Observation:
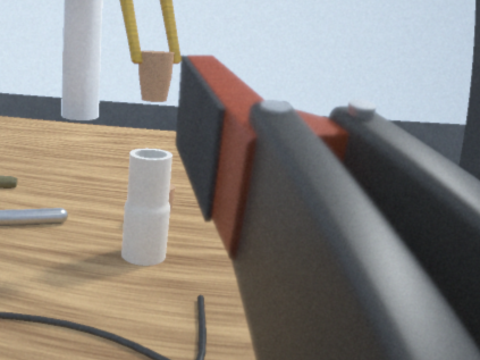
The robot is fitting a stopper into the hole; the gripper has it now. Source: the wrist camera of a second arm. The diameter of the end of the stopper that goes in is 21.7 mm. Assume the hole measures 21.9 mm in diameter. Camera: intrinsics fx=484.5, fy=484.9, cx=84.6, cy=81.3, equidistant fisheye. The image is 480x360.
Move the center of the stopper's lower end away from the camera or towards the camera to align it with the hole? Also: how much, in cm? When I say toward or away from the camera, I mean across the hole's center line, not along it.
Unclear from this view: somewhere between 0.40 cm towards and 0.90 cm away. I'd look again from closer, or from another side.
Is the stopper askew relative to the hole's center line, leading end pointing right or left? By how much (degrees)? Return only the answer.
0°
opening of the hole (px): (151, 153)
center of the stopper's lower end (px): (154, 100)
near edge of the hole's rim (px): (150, 158)
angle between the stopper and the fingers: 24°
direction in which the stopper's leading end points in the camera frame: [-0.03, 0.99, 0.12]
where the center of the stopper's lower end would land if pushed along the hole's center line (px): (151, 153)
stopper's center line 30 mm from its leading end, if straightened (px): (156, 54)
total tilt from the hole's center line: 0°
